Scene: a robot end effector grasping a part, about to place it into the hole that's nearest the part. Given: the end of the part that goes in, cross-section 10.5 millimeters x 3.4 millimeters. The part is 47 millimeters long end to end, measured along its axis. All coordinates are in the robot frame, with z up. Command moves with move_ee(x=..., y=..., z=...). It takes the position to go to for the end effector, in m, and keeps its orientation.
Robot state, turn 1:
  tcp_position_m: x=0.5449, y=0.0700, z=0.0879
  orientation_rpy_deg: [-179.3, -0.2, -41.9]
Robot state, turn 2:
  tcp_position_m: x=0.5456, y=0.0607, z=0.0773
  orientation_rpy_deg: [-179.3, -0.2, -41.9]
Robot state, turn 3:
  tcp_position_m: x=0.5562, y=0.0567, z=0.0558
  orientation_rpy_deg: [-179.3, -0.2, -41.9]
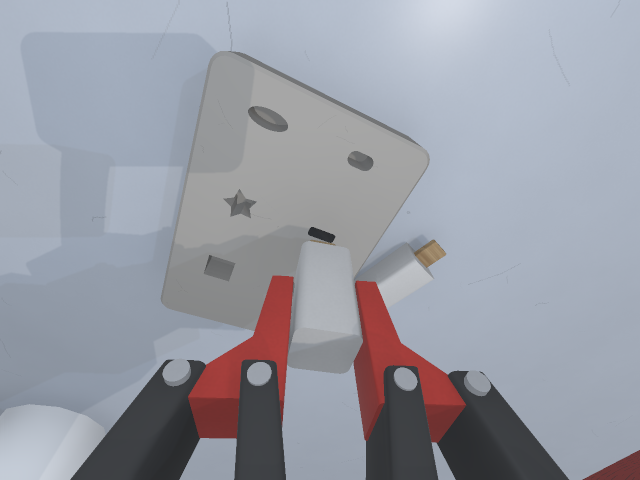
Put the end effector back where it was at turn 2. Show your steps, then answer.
Now at x=0.5562, y=0.0567, z=0.0558
Move by x=-0.0106, y=0.0040, z=0.0215
x: 0.5562 - 0.0106 = 0.5456
y: 0.0567 + 0.0040 = 0.0607
z: 0.0558 + 0.0215 = 0.0773
So: move_ee(x=0.5456, y=0.0607, z=0.0773)
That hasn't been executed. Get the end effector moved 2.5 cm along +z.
move_ee(x=0.5562, y=0.0567, z=0.0808)
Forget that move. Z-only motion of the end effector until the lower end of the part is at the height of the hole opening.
move_ee(x=0.5562, y=0.0567, z=0.0486)
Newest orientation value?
[-179.3, -0.2, -41.9]
